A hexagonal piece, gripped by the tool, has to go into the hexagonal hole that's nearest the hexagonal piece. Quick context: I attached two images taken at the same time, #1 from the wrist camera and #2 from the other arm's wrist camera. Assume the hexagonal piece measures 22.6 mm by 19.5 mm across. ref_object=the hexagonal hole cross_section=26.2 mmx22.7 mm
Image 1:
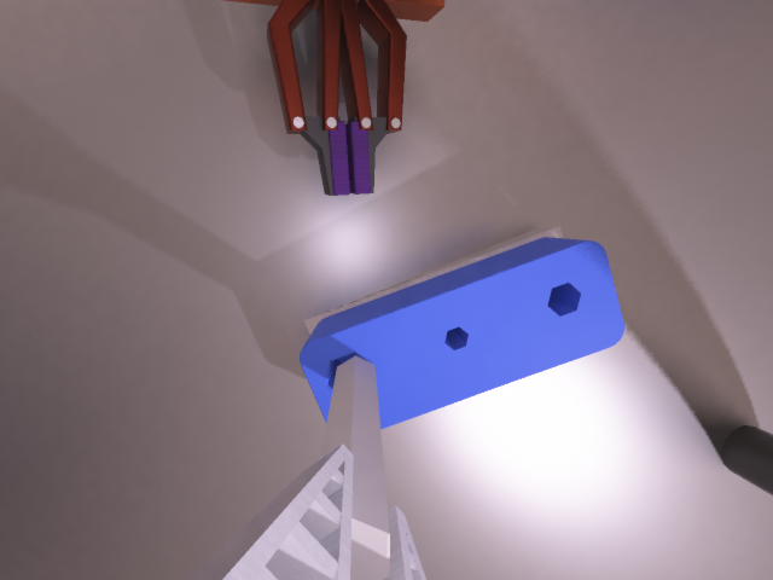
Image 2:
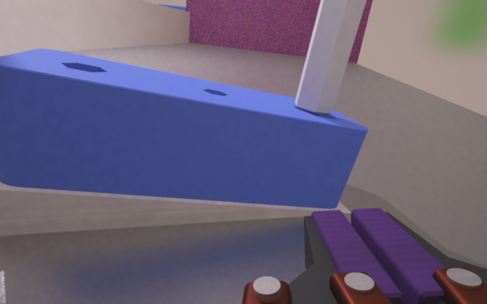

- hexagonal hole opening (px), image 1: x=350, y=377
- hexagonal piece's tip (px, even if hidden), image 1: x=356, y=375
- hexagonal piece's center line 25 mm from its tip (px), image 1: x=355, y=398
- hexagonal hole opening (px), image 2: x=316, y=111
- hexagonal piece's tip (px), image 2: x=312, y=109
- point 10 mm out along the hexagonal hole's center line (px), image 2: x=322, y=94
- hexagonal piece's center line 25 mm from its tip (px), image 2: x=325, y=63
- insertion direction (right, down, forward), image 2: [-0.23, 0.91, 0.35]
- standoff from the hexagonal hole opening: 1.0 mm
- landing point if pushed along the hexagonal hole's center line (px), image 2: x=311, y=110
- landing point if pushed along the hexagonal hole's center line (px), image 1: x=356, y=374

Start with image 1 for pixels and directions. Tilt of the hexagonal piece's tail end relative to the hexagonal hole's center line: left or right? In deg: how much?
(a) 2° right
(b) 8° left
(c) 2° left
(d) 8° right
a

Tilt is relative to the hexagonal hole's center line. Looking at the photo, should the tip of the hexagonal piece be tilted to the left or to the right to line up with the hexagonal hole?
To the right.

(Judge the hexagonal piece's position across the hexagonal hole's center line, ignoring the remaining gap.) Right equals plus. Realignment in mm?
-2.9 mm

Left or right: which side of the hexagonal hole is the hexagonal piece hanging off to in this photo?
right

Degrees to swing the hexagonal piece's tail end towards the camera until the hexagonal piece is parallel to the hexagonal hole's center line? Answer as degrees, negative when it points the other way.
-1

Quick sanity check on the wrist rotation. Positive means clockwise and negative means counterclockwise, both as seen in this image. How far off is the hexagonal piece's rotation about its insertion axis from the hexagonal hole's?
-11°

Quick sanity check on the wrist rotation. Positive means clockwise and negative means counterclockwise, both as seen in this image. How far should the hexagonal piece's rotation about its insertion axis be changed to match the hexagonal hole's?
11°

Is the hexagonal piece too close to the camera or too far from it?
Too close
